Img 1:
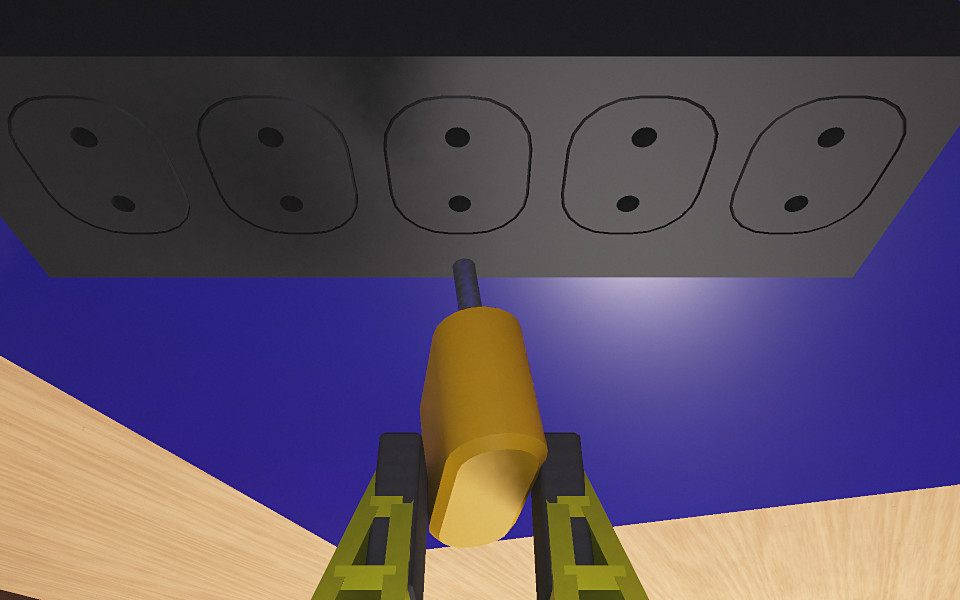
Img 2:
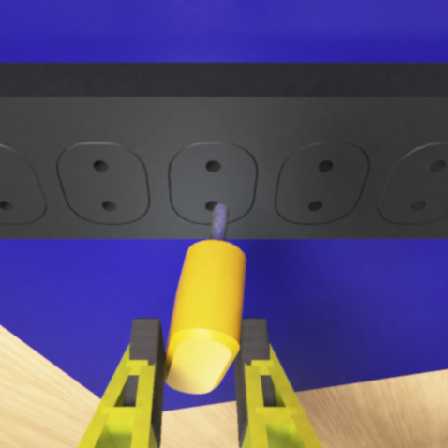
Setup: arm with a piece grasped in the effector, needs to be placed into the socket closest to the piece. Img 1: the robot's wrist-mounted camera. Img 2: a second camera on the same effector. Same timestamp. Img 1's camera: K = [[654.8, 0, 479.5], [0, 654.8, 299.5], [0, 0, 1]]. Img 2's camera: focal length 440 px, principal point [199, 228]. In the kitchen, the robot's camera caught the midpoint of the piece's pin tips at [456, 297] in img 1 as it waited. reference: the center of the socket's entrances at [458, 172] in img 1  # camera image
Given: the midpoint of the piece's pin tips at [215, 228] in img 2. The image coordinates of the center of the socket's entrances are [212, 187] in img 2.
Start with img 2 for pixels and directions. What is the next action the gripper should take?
Swing the piece's tail end 7.5° right and 3.6° closer to the camera, pivoting on its tip. Roll it 9.9° counterclockwise, as seen from its tail end. Move the piece 8.5 mm farther from the camera. Then guide it straight in.

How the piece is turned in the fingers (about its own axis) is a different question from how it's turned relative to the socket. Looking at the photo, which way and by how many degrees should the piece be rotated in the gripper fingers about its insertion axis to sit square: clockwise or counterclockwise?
counterclockwise, 9.6°

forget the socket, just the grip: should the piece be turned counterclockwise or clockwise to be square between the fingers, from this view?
counterclockwise

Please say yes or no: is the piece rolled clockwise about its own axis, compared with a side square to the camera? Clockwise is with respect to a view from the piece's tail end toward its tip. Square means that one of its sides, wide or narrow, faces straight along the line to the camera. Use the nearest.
Yes
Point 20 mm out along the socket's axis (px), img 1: [456, 239]
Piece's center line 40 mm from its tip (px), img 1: [481, 478]
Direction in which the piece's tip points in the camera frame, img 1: [-0.13, -0.74, 0.66]
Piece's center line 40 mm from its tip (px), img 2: [198, 352]
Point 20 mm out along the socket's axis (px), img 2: [213, 227]
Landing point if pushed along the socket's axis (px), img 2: [213, 168]
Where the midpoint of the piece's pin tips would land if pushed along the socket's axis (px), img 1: [459, 200]
